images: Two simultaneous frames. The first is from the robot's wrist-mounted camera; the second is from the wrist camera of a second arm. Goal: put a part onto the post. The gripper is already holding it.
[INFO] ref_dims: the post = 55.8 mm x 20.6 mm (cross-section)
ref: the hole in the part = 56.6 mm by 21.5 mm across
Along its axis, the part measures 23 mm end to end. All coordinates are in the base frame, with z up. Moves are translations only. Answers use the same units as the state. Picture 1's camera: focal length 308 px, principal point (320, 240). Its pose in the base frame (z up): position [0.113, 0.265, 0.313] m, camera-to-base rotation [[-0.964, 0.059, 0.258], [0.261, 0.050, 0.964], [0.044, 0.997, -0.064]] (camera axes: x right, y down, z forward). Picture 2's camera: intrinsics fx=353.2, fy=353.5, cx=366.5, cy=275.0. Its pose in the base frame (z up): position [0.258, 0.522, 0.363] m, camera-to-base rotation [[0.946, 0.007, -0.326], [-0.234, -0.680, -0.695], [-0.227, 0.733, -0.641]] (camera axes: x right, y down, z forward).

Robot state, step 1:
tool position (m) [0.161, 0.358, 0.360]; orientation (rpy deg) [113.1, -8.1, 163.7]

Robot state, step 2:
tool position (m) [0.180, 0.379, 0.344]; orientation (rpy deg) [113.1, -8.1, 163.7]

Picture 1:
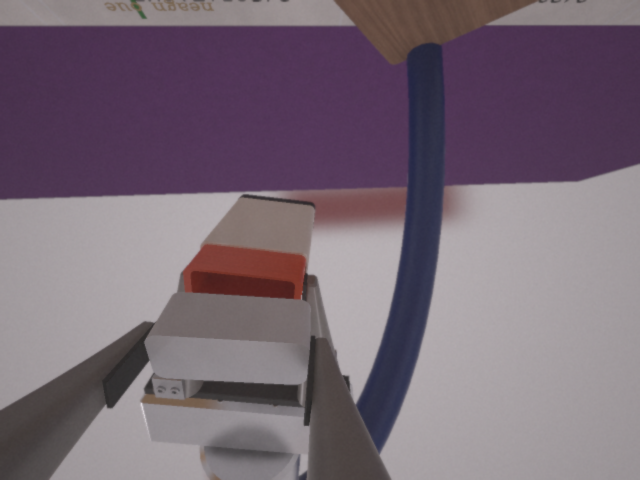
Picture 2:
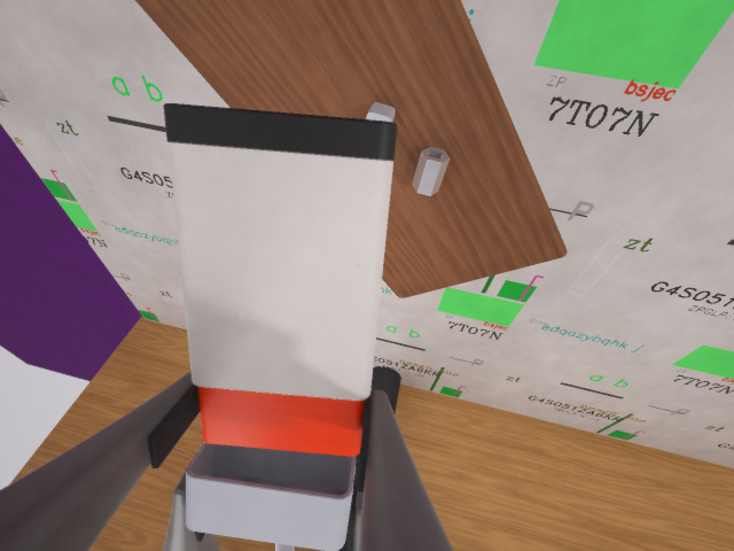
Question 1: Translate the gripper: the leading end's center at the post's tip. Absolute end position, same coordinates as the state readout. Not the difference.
[0.184, 0.388, 0.334]
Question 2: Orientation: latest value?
[113.1, -8.1, 163.7]
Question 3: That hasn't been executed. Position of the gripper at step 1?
[0.161, 0.358, 0.360]
